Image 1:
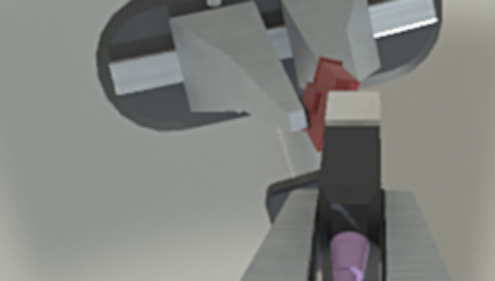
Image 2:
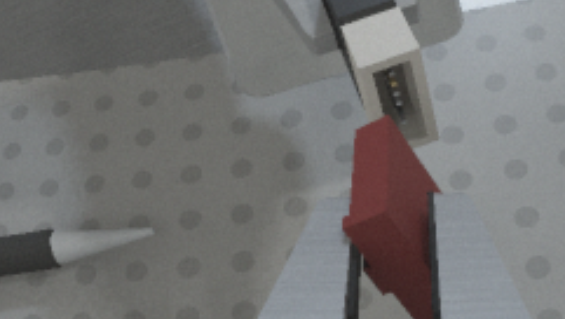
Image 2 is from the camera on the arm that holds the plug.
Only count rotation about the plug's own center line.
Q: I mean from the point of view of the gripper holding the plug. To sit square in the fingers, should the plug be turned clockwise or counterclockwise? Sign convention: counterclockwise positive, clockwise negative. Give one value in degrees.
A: -27

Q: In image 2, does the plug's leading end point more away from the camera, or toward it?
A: Away

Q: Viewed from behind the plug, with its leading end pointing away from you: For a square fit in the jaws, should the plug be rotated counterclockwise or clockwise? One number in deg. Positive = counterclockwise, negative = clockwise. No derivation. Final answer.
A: -27

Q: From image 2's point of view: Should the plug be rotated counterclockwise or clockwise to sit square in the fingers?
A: Clockwise

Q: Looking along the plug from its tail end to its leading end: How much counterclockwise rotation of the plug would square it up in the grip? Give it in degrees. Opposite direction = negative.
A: -27

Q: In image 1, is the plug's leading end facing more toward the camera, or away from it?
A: Toward
